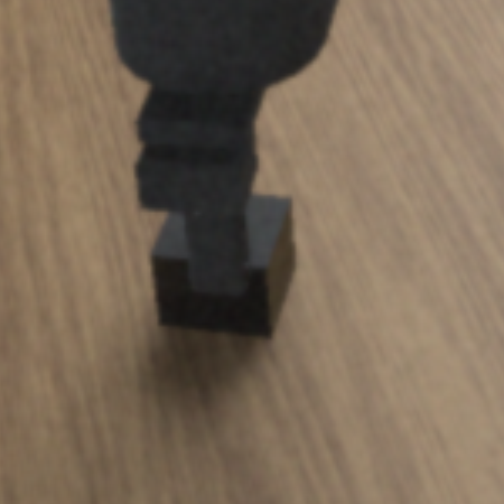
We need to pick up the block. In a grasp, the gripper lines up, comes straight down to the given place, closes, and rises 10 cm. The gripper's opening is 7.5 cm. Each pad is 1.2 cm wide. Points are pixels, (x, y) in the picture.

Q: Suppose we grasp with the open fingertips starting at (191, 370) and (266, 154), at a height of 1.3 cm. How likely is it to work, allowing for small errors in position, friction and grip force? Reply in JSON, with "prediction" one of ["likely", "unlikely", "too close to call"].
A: {"prediction": "likely"}
